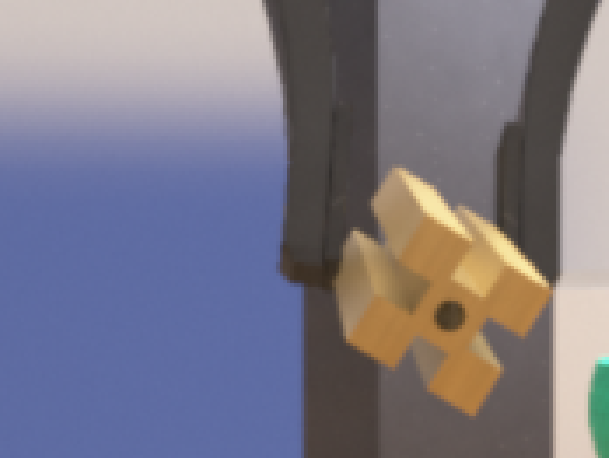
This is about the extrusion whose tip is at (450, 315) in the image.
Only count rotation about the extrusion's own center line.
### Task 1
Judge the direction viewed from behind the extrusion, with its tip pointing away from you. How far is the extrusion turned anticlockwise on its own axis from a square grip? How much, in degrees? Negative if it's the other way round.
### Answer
25

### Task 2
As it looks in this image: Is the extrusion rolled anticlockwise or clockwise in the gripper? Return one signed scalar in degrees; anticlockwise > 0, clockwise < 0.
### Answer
-25

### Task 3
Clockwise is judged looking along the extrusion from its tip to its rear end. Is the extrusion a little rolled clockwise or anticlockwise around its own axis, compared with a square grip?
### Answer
Clockwise
